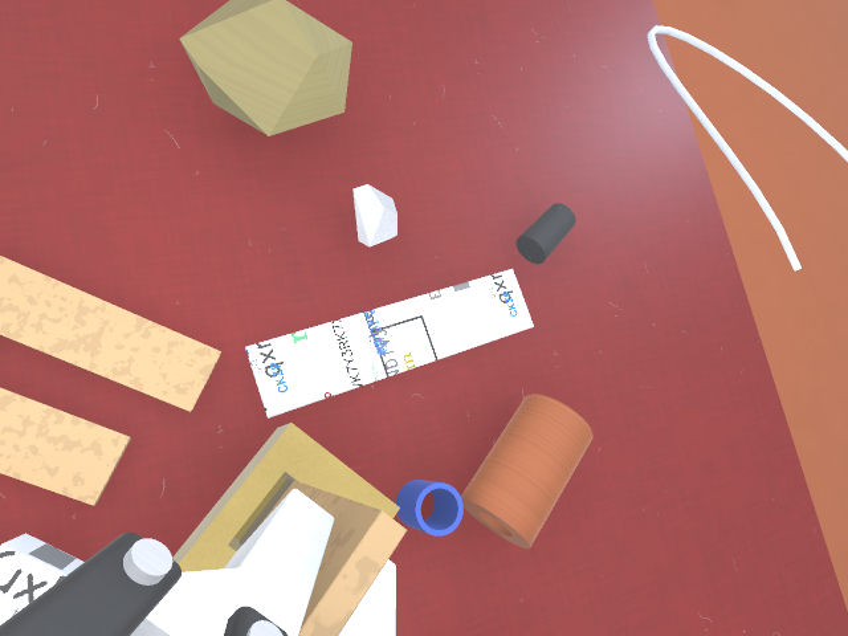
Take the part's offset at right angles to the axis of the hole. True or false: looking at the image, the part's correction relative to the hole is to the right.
True
